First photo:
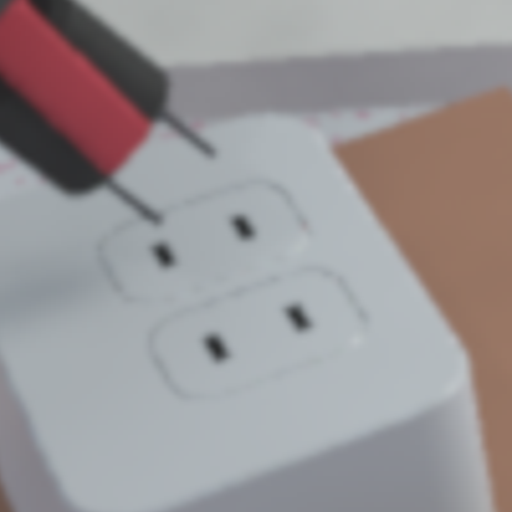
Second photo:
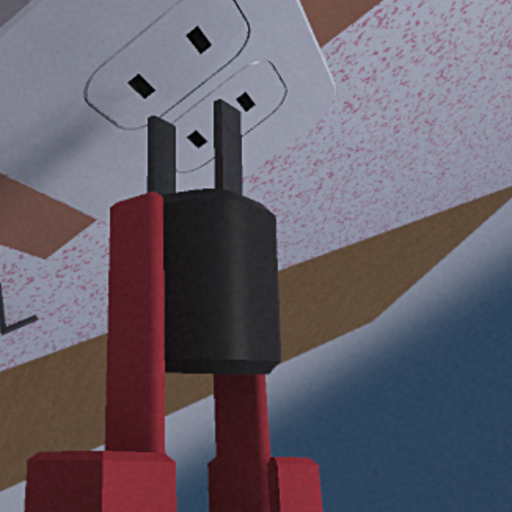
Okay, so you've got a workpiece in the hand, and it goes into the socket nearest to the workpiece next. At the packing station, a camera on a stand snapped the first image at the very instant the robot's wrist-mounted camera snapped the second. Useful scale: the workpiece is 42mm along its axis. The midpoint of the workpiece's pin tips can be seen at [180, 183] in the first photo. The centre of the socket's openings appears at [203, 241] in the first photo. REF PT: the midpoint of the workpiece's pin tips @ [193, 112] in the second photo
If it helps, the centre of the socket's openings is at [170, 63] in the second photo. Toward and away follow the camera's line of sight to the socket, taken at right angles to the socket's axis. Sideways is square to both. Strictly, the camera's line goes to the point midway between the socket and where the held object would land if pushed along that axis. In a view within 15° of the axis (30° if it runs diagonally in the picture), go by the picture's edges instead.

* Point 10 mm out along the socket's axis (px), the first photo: [192, 186]
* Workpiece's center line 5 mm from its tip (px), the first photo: [159, 167]
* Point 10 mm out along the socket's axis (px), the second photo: [199, 103]
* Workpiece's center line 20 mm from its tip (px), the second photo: [194, 230]
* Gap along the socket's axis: 11 mm
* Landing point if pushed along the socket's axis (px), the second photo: [162, 68]
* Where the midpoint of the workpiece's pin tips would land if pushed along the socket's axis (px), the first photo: [193, 243]
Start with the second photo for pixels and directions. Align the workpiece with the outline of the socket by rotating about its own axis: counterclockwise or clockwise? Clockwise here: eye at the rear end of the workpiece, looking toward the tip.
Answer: Clockwise
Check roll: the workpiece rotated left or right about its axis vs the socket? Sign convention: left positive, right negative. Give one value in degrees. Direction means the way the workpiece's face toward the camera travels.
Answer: 12
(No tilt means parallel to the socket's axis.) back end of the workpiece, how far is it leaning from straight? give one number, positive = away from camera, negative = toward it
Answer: +5°
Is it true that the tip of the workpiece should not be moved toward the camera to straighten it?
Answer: Yes
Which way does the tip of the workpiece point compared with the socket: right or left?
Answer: Right
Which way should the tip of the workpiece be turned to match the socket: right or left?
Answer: Left
